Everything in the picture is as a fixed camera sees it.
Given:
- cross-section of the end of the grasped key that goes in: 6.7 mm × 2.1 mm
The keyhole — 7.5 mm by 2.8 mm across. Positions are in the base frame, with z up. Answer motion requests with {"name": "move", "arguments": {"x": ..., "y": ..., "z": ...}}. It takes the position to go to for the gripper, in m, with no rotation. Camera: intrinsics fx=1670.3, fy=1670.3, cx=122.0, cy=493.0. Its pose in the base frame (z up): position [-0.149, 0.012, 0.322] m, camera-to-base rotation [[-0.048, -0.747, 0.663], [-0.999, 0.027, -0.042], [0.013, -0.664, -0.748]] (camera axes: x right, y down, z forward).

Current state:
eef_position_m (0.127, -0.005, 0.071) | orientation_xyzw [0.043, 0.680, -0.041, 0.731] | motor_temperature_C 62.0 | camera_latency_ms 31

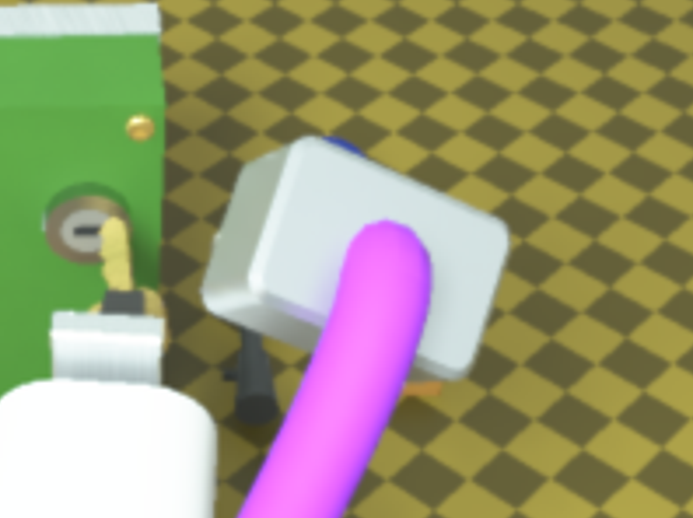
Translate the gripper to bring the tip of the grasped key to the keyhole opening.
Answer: {"name": "move", "arguments": {"x": 0.129, "y": 0.000, "z": 0.067}}
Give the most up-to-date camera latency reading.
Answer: 31 ms
